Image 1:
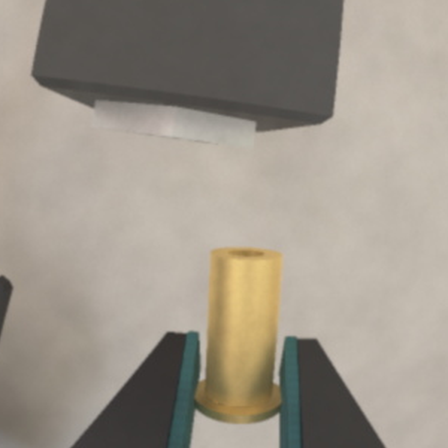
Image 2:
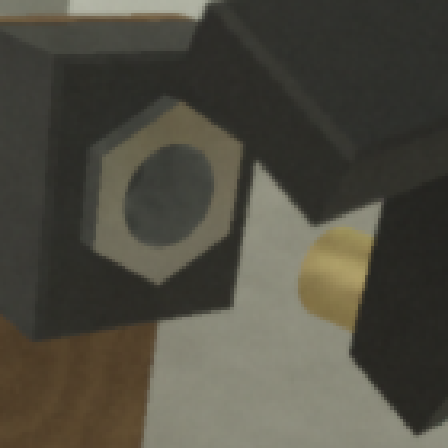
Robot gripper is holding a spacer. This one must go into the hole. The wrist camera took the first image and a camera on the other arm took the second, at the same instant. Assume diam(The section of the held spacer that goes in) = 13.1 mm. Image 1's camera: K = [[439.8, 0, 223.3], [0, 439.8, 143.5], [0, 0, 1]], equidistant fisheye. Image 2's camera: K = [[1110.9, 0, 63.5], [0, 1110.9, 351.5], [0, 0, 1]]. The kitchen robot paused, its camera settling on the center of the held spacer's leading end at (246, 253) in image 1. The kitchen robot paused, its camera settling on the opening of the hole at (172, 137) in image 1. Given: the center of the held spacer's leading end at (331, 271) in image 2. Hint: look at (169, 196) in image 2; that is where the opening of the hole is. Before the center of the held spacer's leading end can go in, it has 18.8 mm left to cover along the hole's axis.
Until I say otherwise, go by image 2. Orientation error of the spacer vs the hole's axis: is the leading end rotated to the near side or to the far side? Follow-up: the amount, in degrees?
2° to the near side

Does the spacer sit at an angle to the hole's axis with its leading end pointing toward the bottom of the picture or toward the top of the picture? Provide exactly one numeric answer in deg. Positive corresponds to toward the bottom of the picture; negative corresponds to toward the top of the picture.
5

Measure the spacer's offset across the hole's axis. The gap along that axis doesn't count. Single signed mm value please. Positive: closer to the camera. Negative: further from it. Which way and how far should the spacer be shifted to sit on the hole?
16.8

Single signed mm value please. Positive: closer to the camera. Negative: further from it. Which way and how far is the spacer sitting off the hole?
-16.8

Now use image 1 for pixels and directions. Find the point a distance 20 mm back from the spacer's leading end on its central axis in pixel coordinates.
(240, 354)

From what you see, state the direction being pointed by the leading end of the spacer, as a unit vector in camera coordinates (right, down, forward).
[0.04, -1.00, 0.07]

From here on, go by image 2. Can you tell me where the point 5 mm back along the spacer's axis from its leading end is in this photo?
(358, 282)

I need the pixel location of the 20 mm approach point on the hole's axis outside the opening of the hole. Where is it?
(255, 245)

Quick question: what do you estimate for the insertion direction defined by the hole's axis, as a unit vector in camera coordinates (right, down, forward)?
[-0.48, -0.42, 0.77]

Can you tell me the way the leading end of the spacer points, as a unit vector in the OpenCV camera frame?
[-0.56, -0.35, 0.75]

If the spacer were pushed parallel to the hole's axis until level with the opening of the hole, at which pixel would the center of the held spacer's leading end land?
(249, 226)

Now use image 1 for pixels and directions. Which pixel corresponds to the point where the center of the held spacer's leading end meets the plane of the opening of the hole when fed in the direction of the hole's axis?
(260, 150)
